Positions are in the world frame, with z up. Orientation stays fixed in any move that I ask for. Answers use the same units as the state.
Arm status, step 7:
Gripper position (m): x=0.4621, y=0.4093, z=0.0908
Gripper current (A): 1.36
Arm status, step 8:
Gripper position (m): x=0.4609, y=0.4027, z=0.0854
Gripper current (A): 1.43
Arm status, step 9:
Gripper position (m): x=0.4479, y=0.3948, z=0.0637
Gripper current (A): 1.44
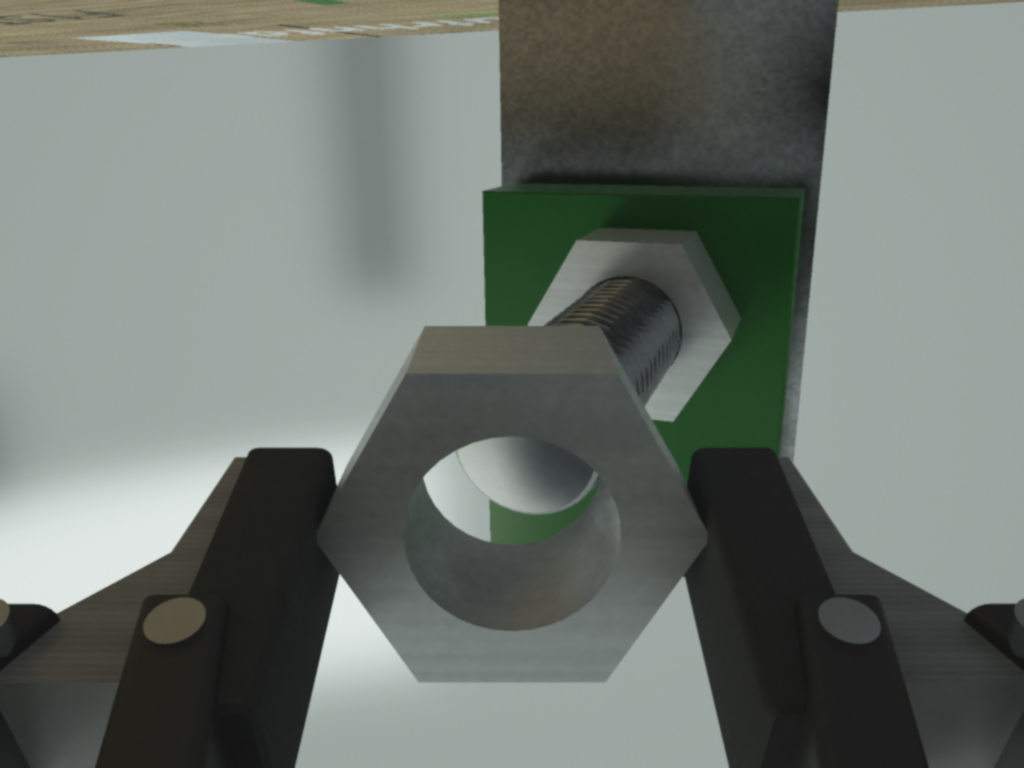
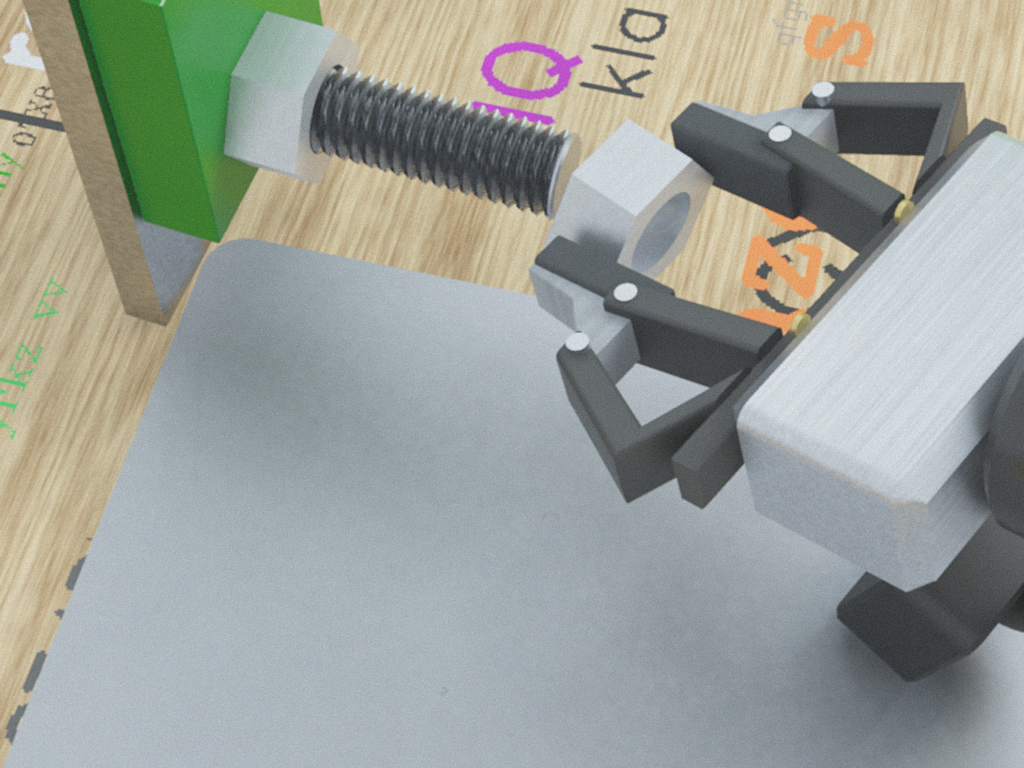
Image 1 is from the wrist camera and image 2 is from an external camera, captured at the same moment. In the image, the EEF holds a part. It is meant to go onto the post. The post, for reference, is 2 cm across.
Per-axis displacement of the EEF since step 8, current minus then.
x=-0.0130, y=-0.0079, z=-0.0217

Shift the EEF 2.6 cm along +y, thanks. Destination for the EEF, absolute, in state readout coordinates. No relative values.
x=0.4479, y=0.4208, z=0.0637
